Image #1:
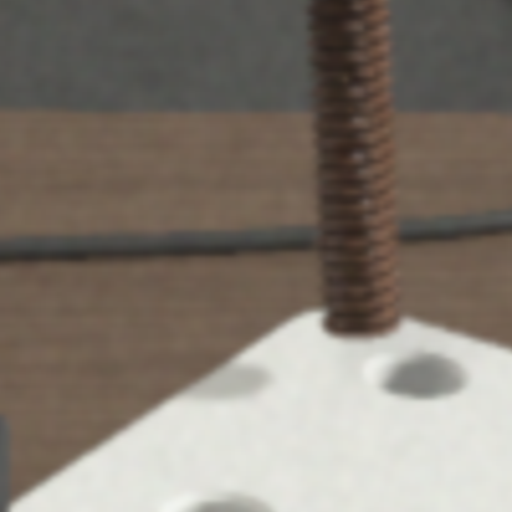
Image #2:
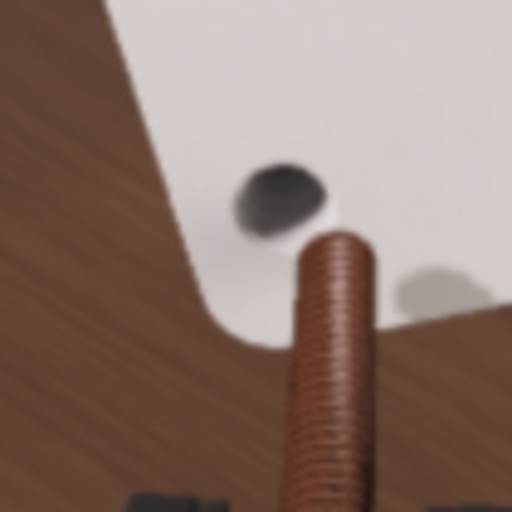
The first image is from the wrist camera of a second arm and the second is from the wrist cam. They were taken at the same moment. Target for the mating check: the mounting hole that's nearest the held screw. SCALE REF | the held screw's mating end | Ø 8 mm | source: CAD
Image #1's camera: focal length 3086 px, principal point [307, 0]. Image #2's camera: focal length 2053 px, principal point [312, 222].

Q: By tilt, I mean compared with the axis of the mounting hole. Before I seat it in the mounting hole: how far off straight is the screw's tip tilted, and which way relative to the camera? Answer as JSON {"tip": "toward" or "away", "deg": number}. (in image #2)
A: {"tip": "toward", "deg": 9}
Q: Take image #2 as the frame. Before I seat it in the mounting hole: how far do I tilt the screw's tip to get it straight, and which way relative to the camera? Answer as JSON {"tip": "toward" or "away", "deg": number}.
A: {"tip": "away", "deg": 9}
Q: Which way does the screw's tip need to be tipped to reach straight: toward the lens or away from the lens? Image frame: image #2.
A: Away from the lens, by 9°.
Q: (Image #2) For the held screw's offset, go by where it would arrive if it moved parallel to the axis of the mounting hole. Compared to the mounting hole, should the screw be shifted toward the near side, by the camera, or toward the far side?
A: Toward the near side, 2 mm.
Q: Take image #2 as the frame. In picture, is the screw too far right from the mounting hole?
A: Yes
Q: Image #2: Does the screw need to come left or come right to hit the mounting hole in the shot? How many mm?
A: Left, 5 mm
